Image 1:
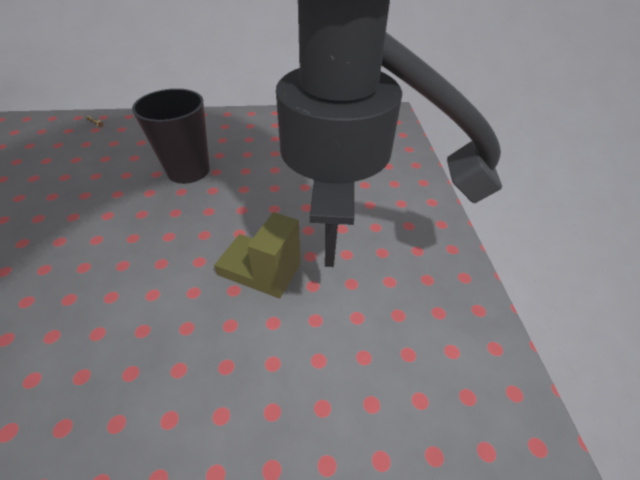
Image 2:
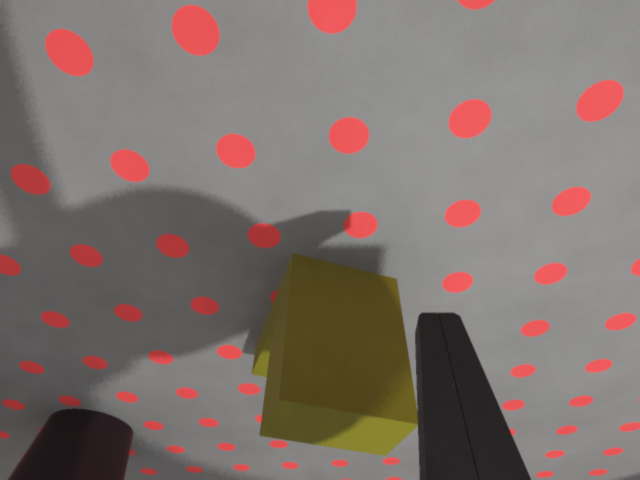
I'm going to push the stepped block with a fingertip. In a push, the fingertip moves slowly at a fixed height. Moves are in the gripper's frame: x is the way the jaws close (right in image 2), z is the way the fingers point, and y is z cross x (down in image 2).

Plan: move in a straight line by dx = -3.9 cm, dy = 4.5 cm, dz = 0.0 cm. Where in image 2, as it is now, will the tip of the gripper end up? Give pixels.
(300, 401)

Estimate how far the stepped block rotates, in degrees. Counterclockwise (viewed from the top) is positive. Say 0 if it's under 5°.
21
